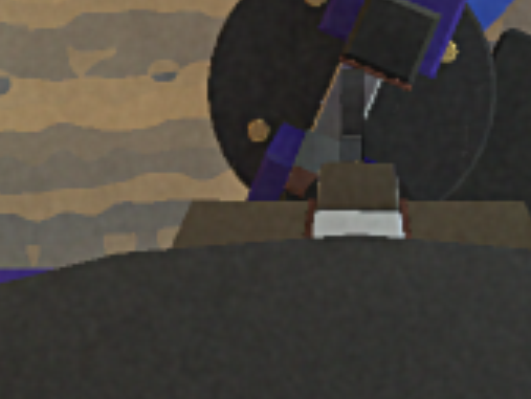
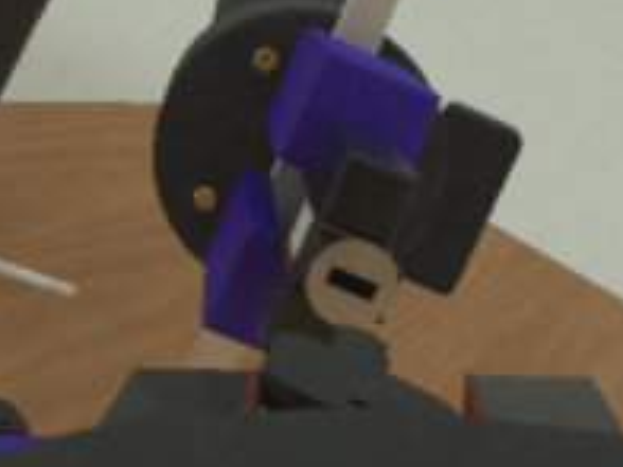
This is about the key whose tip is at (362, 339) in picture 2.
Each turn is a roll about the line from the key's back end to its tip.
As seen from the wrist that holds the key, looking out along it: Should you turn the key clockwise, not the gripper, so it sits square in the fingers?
No

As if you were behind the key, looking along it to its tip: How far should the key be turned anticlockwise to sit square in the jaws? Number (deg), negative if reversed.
+23.4

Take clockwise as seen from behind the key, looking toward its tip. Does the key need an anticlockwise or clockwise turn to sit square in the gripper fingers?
Anticlockwise

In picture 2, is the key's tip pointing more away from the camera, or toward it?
Away
